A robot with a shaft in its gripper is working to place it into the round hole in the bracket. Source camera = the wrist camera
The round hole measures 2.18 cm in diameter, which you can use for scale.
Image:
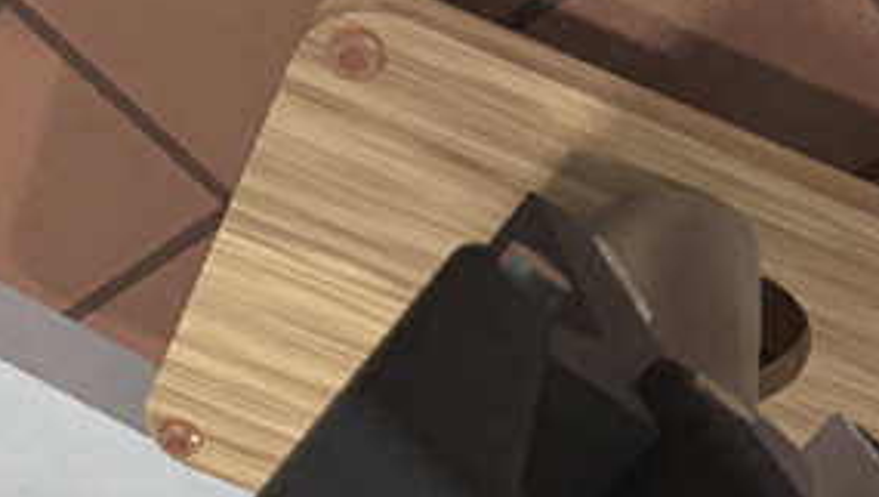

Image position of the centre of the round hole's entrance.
(705, 339)

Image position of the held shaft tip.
(667, 257)

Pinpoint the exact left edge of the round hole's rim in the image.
(602, 332)

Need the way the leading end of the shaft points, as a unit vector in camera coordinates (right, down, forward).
[0.21, -0.69, 0.70]

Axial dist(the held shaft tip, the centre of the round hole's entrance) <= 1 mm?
Yes

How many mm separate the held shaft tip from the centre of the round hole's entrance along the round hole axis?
0.5 mm

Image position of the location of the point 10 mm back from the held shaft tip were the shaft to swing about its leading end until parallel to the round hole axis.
(662, 322)

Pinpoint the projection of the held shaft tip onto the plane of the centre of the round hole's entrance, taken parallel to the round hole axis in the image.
(667, 254)

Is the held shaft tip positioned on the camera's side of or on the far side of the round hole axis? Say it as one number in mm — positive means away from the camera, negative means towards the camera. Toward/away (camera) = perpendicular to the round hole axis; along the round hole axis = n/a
-11.7

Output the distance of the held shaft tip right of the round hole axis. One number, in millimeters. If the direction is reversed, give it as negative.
-4.4

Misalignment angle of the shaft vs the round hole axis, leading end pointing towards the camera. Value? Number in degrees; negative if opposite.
+2

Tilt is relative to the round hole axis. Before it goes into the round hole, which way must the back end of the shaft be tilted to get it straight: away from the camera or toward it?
The back end must be tilted 2° toward the camera.

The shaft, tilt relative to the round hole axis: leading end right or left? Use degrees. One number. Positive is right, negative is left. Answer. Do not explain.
0
